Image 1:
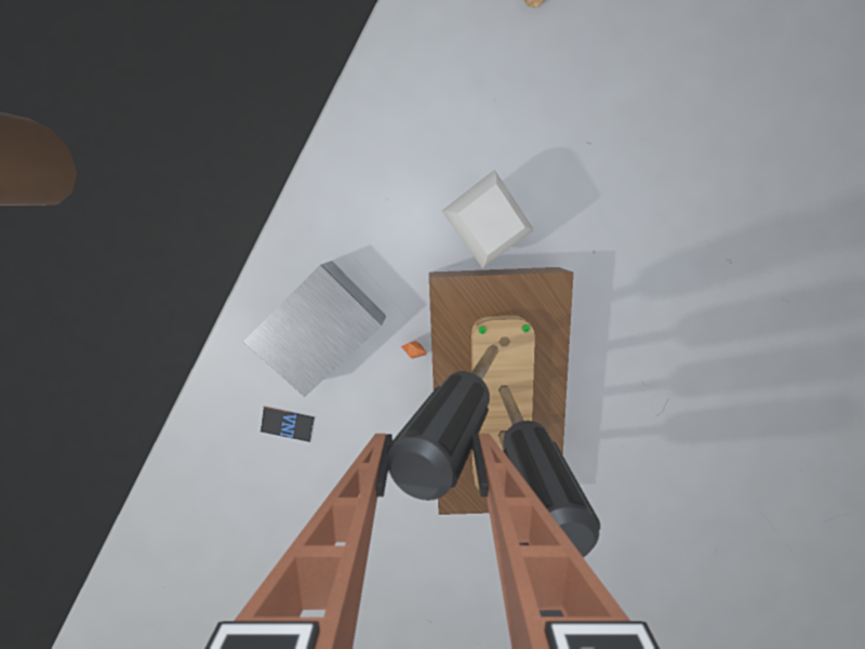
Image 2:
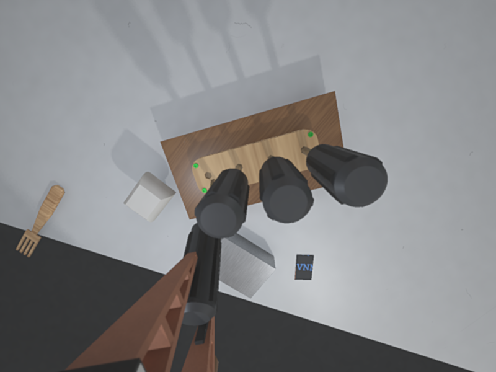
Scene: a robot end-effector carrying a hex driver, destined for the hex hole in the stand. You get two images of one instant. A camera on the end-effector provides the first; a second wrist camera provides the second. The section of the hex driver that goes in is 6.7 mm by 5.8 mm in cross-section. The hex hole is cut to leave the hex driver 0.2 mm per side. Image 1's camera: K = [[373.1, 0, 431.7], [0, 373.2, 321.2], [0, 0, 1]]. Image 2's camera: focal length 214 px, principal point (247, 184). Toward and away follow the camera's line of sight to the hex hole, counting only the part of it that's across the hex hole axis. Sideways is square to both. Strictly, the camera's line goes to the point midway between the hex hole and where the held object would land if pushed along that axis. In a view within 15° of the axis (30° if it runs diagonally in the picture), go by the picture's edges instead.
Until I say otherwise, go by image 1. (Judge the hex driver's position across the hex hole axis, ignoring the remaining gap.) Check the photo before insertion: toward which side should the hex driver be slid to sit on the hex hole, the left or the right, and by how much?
The right, 7.9 mm

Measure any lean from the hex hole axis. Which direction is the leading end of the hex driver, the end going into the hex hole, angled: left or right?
right

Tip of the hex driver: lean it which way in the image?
Left

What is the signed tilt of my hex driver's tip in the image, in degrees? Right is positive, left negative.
18°
